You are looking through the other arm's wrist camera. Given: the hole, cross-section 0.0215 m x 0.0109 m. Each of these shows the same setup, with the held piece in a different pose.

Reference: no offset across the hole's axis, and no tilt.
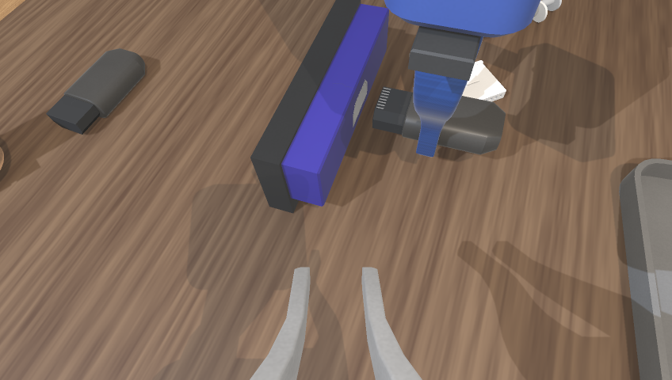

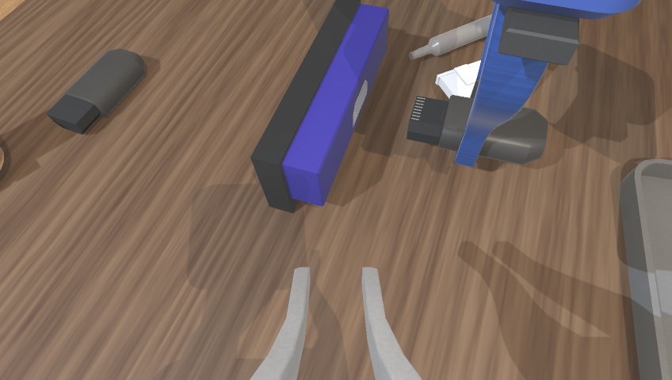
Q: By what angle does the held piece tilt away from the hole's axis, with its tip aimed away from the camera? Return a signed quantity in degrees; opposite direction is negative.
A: 1.2
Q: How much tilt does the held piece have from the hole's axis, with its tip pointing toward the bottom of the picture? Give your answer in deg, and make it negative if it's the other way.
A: 1.6
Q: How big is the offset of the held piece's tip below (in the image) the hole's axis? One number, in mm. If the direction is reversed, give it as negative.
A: 1.2
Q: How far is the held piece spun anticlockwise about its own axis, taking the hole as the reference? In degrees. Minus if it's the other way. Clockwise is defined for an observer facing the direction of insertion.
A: 2.1

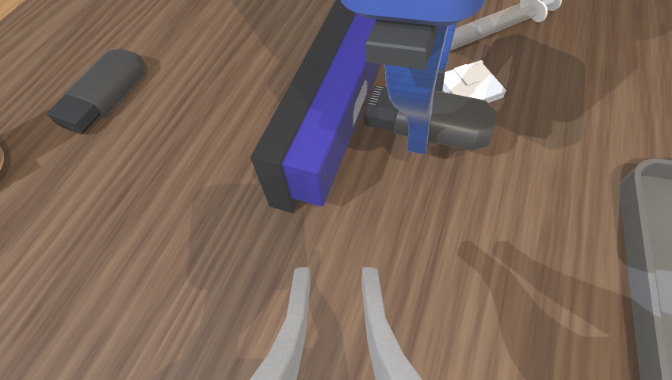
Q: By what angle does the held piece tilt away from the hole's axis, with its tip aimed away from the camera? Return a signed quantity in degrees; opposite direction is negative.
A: 1.0
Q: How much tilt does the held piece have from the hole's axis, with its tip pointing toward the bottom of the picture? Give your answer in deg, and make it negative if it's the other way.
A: 0.3
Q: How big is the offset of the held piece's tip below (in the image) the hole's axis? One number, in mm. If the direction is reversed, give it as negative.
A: -0.1
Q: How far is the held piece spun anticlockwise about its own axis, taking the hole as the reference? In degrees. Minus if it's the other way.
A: -5.8

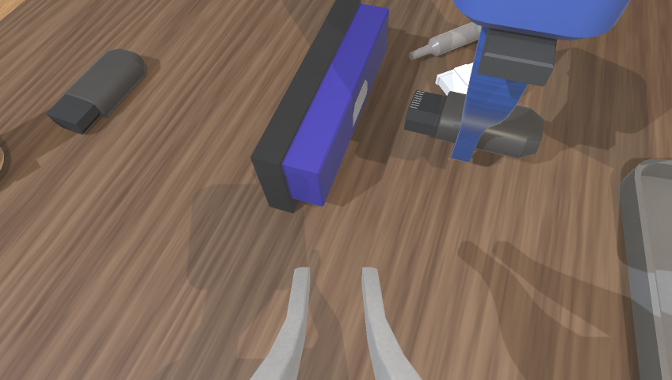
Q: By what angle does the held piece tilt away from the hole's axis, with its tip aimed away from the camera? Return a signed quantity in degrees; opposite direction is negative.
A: 2.3
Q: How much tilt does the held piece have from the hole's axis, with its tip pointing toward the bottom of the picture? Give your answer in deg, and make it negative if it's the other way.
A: -0.5
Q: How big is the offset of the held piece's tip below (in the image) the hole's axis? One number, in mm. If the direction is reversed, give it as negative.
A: -1.9
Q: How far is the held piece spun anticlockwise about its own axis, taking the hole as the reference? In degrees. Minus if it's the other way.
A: -10.3

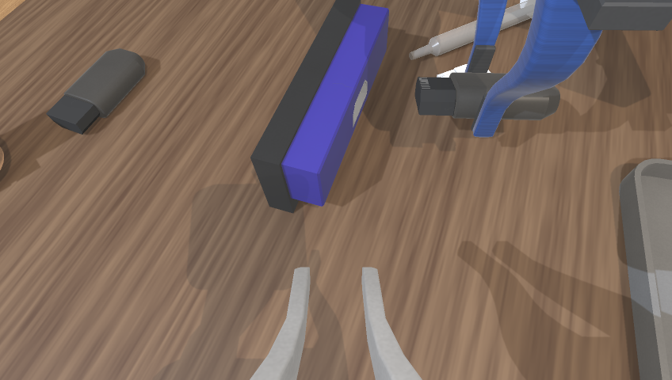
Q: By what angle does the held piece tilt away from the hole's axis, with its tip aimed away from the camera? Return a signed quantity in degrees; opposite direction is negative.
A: -11.1
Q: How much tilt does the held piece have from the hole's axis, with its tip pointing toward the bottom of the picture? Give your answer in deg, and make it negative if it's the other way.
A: 10.4
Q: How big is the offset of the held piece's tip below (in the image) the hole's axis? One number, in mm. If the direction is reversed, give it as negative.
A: -8.2
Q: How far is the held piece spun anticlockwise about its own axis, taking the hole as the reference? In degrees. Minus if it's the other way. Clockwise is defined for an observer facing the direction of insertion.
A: -23.3

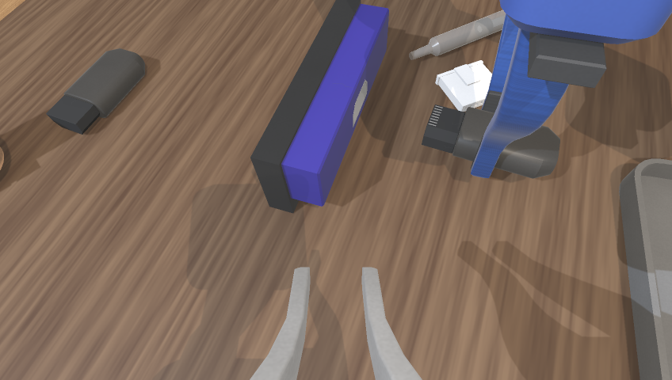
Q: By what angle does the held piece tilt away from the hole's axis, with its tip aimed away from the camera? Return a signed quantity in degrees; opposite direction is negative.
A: 2.1
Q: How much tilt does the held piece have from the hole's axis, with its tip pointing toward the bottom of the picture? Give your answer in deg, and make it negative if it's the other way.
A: -2.8
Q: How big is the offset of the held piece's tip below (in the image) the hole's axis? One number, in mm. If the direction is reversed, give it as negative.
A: 2.9
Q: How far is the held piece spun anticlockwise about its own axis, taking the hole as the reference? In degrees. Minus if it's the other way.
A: -4.7

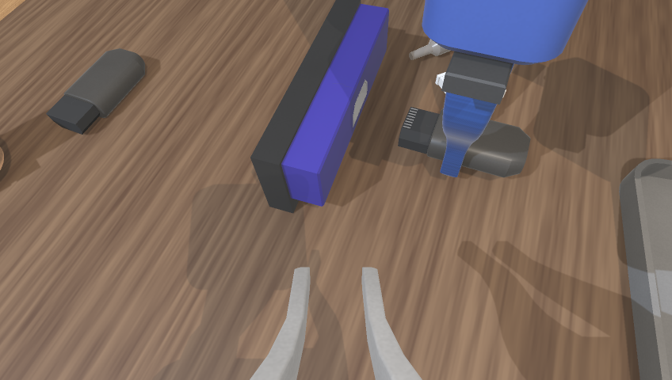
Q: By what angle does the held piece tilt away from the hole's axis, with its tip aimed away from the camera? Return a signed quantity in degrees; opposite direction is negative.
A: 3.4
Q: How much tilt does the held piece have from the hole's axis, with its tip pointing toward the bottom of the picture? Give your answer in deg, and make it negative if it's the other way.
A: -2.0
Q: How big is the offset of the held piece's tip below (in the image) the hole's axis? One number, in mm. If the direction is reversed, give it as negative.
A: 6.2
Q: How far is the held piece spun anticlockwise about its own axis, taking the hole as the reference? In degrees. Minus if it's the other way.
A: -2.4

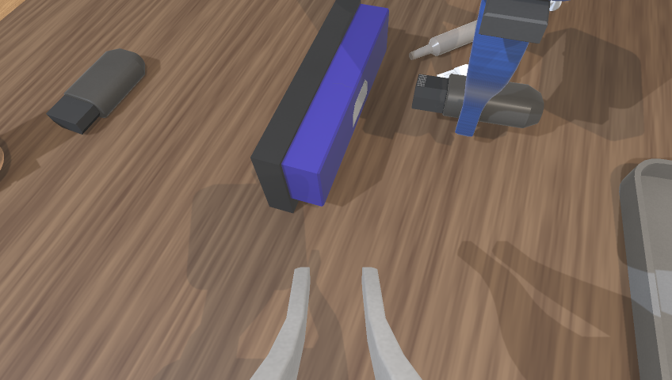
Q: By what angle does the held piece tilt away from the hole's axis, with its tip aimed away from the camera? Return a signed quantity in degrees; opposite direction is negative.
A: -2.8
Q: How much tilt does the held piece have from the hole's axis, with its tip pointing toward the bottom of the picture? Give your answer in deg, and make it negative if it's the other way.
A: 3.0
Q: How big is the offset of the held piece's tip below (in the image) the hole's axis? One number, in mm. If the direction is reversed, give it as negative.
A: -10.5
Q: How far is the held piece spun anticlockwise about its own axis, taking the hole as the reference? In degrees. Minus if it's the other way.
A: -21.1
